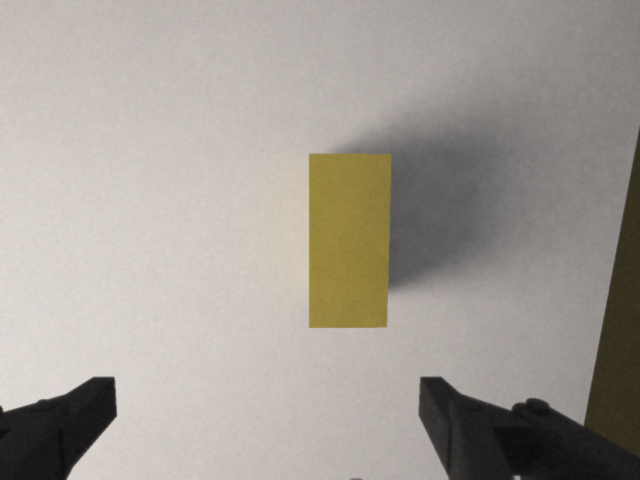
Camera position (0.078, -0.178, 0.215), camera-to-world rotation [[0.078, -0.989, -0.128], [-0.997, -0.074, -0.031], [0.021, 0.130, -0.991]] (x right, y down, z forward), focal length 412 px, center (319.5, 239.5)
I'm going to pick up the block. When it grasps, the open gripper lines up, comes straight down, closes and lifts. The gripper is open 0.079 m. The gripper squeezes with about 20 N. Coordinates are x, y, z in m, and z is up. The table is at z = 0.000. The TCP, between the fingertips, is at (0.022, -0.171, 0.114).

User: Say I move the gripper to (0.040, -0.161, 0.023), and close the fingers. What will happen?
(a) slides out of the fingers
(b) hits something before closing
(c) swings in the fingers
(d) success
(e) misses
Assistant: b
